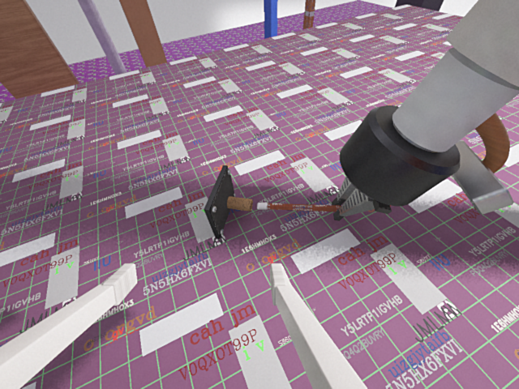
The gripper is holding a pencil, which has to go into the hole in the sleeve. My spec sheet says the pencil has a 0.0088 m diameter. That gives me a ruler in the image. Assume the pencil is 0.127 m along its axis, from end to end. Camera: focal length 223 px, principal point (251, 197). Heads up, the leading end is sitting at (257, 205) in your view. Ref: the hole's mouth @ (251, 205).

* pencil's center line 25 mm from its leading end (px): (277, 206)
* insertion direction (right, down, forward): [-0.97, -0.13, 0.19]
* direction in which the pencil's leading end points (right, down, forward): [-0.99, -0.03, 0.12]
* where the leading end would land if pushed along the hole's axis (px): (252, 205)
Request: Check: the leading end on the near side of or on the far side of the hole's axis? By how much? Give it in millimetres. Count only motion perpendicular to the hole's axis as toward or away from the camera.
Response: Unclear from this view: somewhere between 18 mm to the near side and 10 mm to the far side. I'd look again from closer, or from another side.
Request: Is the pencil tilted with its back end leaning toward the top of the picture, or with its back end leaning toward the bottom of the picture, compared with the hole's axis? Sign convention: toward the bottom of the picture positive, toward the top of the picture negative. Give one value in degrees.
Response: -5.7
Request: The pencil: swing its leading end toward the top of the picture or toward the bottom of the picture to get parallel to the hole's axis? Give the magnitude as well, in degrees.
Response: 5.7° up
